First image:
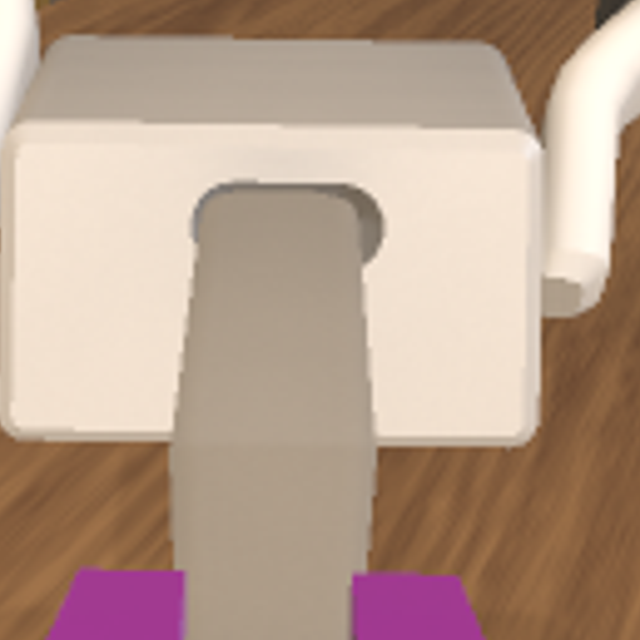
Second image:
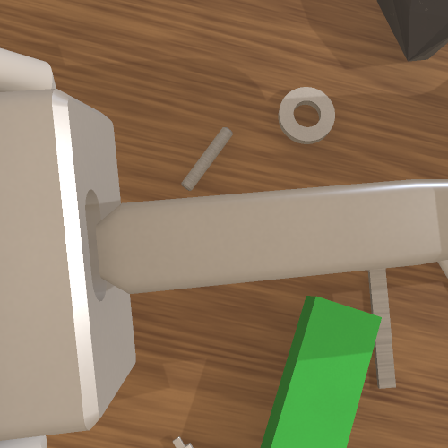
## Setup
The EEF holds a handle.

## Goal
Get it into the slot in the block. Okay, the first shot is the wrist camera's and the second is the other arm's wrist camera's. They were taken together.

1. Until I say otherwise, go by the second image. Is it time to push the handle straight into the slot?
Not yet. Swing the handle's back end 2° nearer to the camera, pivoting on its leading end. Move the handle 2 mm further from the camera. Then guide it straight in.
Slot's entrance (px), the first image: (287, 227)
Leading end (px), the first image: (279, 205)
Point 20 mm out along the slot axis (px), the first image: (287, 302)
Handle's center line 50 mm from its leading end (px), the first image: (273, 450)
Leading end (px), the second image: (99, 251)
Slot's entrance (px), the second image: (96, 245)
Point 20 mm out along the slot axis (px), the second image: (222, 233)
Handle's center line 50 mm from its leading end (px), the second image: (410, 222)
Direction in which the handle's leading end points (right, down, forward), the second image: [-0.99, 0.08, -0.11]
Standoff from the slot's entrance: 1 mm
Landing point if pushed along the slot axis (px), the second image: (92, 251)
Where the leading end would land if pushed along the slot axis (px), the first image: (280, 201)
